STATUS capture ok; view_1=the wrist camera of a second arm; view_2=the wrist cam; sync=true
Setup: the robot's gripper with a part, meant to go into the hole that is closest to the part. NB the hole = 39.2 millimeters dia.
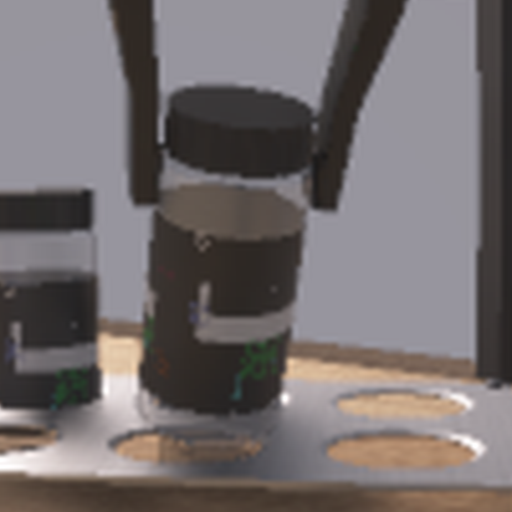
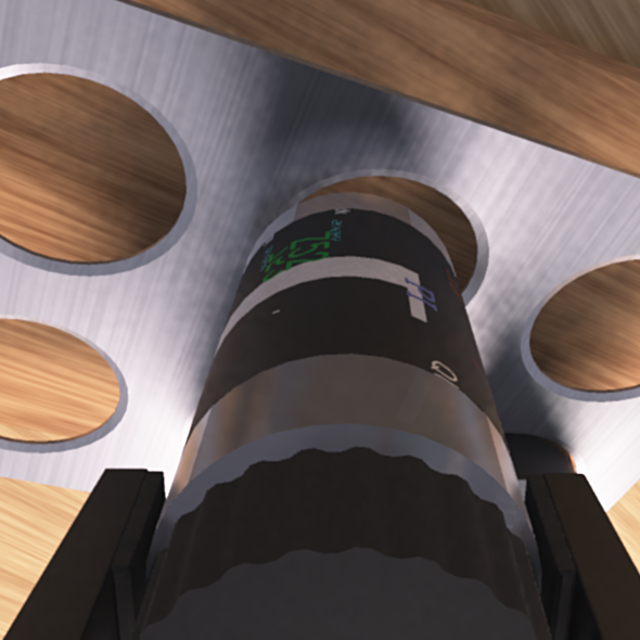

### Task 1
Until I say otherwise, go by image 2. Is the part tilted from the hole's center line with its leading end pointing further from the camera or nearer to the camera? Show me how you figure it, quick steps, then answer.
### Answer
If it were straight, the part would be seen about 43° from end-on
It's seen about 24° from end-on
Its tail end leans 43 - 24 = 19° nearer to the camera, so its leading end points further from the camera
=> further
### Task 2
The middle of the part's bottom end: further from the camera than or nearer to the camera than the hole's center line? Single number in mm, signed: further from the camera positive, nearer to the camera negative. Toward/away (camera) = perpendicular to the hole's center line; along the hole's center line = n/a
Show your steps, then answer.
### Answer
Image 2: leading end at (349, 289), hole at (374, 264)
Image 1: leading end at (207, 415), hole at (188, 442)
Let g be the gap along the axis, d the offset away from image 2's camera, and s the offset to the right in image 2
s ≈ -4.9 mm
In image 2 it looks 4.0 mm out along the axis: 0.66 g + 0.75 d + 0.02 s = 4.0
In image 1 it looks 7.2 mm out along the axis: 0.97 g + 0.23 d - 0.06 s = 7.2
Solving: g = 7.4 mm, d = -1.0 mm
=> -1.0
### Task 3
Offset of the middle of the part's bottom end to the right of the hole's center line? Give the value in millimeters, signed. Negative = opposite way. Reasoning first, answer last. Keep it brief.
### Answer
Leading end at (349, 289), hole at (374, 264)
Gap along the axis ≈ 7.4 mm
Pushed straight in, it lands at (348, 262)
Its miss has a component of 26.0 px to the left
Scale that way ≈ 5.36 px/mm
Offset = 26.0 / 5.36 = 4.9 mm
=> -4.9
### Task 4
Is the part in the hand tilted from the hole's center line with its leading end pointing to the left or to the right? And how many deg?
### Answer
right, 1°
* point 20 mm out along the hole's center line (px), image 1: (187, 368)
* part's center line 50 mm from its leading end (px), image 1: (227, 239)
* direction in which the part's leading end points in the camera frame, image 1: [-0.08, 0.88, 0.47]
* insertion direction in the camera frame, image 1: [0.02, 0.98, 0.18]
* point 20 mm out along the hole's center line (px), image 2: (381, 343)
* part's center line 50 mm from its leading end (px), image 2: (346, 461)
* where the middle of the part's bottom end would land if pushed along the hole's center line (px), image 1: (207, 442)
